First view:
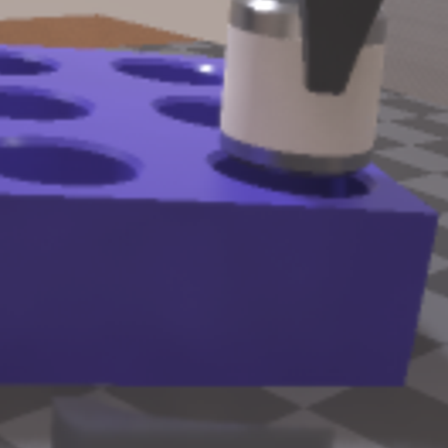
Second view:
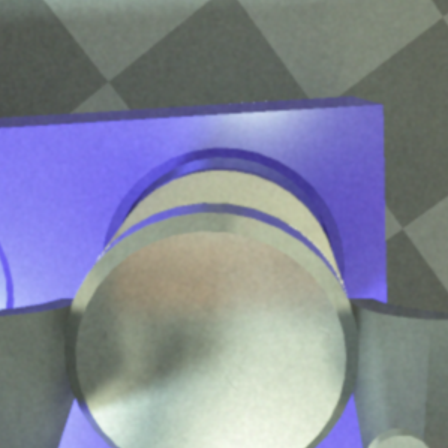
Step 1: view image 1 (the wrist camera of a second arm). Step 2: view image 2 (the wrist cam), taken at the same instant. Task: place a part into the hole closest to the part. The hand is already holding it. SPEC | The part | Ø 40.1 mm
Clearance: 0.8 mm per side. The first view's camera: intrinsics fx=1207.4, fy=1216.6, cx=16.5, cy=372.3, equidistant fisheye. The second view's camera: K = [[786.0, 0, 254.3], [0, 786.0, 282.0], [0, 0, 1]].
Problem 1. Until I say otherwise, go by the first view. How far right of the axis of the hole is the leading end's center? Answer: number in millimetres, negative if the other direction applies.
+0.2

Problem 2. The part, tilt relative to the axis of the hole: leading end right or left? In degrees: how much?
Right, 2°

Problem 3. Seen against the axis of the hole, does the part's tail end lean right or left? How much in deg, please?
Left, 2°

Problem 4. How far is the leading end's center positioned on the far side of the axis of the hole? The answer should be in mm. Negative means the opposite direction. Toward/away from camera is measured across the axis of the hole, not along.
-0.1
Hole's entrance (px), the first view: (292, 170)
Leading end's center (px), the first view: (294, 157)
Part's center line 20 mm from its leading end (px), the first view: (302, 82)
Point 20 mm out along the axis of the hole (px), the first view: (302, 95)
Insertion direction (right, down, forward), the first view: [-0.07, 0.90, 0.43]
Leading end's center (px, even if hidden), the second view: (223, 273)
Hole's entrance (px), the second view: (223, 269)
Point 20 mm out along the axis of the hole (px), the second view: (218, 299)
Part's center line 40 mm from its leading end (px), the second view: (211, 357)
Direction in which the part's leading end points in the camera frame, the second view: [0.00, -0.30, 0.96]
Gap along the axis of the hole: 3.5 mm
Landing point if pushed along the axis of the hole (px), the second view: (224, 269)
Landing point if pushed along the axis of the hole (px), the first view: (292, 170)

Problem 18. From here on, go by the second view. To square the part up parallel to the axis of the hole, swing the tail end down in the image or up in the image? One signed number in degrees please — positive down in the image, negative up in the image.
-2
